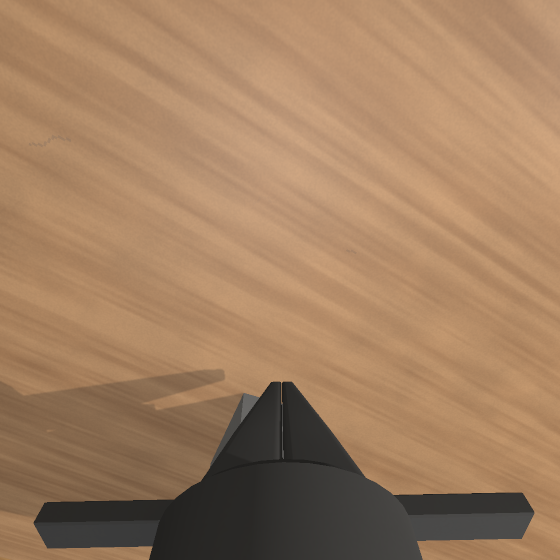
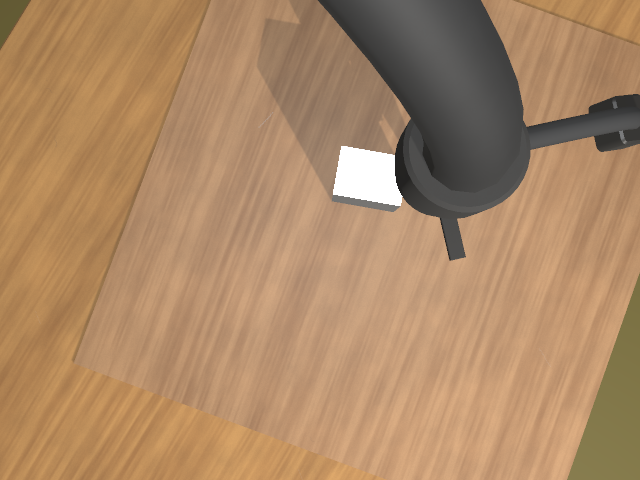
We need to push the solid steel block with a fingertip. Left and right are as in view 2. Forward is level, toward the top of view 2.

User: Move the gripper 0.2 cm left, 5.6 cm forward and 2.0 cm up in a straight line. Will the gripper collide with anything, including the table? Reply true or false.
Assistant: false
